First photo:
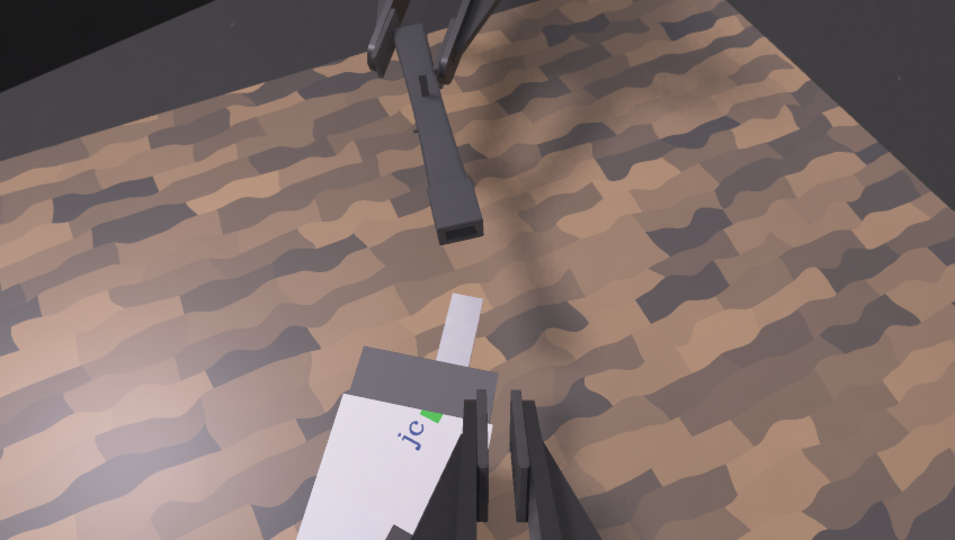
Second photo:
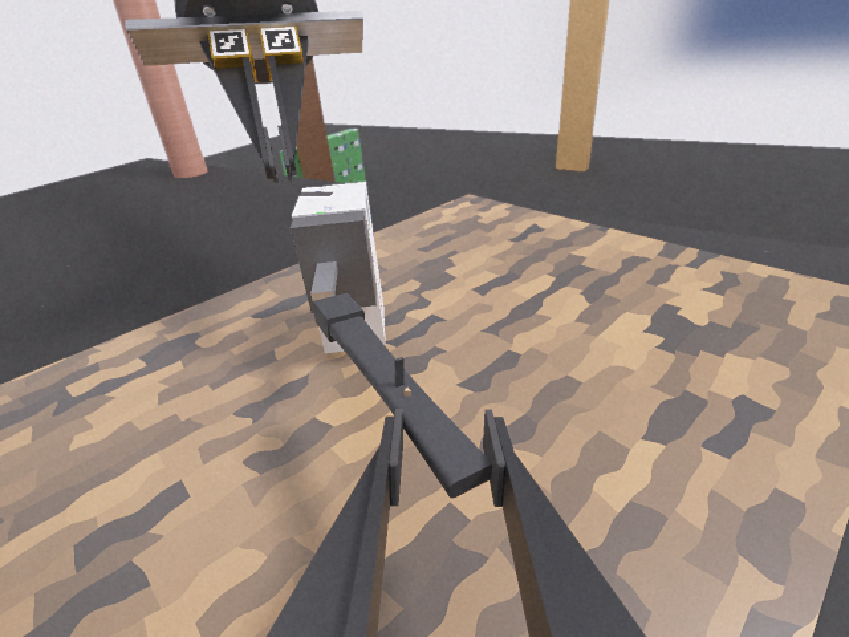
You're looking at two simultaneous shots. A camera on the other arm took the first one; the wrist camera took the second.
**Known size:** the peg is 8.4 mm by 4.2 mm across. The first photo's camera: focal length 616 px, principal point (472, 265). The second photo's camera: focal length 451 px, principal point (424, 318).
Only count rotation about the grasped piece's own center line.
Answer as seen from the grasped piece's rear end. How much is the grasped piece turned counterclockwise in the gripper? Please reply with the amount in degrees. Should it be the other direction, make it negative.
0
